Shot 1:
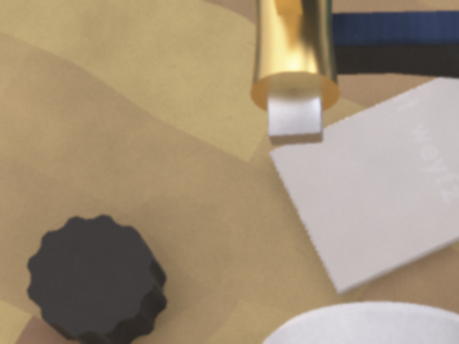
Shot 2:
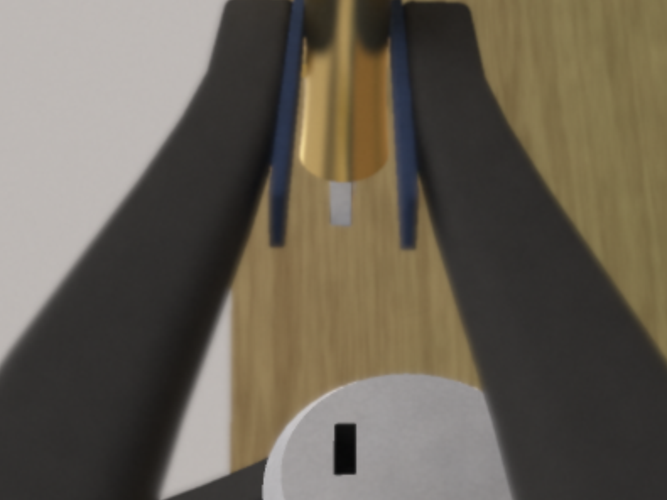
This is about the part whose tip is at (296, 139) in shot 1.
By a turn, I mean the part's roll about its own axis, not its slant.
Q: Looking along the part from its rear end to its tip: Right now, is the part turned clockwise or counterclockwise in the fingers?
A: Clockwise
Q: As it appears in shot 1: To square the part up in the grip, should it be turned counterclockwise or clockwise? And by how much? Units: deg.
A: Clockwise, 3°
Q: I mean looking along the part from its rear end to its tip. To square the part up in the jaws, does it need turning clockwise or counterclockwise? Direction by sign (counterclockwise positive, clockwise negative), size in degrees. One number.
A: 3
